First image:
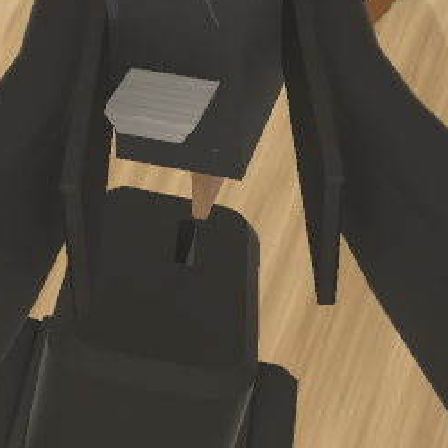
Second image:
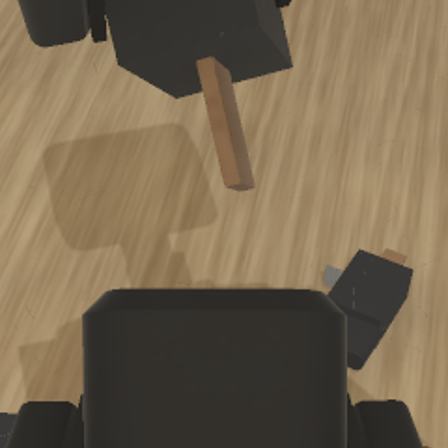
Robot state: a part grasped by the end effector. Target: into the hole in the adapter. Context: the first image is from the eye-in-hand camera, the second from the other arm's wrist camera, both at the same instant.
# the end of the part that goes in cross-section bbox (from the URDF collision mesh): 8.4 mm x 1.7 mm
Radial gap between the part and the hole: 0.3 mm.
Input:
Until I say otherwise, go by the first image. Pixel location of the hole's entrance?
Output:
[185, 241]
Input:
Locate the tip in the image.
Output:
[209, 196]
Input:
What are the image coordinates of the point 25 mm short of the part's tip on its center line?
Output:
[207, 13]
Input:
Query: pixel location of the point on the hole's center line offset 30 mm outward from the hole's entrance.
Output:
[239, 39]
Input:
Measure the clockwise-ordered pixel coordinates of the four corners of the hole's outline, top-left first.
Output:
[179, 218], [196, 222], [192, 265], [173, 262]
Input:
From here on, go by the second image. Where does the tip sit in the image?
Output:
[240, 187]
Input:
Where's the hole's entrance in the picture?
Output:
[232, 310]
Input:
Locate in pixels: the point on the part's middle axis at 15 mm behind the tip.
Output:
[206, 37]
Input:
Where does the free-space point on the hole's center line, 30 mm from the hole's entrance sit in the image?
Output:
[230, 32]
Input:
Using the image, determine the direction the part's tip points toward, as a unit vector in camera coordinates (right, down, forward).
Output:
[0.22, 0.96, 0.16]
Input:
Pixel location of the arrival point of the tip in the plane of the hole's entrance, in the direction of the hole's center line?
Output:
[241, 305]
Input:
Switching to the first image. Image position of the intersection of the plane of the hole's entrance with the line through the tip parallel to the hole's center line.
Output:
[188, 275]
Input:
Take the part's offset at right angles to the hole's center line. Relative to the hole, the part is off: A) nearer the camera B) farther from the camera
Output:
A
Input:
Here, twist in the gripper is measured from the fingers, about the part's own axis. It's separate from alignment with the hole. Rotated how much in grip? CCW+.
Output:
-18°
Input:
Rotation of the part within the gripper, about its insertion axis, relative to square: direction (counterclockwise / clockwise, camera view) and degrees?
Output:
clockwise, 18°
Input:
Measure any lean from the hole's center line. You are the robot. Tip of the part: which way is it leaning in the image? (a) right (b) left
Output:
a
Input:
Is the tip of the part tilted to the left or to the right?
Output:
The tip is tilted to the right.
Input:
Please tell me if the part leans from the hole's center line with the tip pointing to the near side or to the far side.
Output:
Far side
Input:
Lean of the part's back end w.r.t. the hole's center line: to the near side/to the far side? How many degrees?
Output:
Near side, 7 deg
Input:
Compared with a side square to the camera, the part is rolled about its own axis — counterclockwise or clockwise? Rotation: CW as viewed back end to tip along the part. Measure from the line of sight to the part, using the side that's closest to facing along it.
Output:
Clockwise
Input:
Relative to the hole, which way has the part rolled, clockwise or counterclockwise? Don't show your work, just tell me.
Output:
Clockwise
